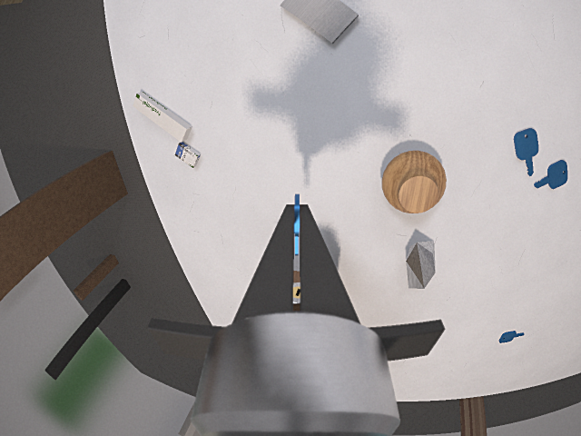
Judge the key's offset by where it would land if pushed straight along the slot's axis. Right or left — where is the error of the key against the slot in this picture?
Left
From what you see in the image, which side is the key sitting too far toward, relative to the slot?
The left
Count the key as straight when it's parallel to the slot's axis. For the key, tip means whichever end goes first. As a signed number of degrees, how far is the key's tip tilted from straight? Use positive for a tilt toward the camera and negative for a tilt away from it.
+10°
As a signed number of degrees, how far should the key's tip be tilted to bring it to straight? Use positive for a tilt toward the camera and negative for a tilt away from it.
-10°
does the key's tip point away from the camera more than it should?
no
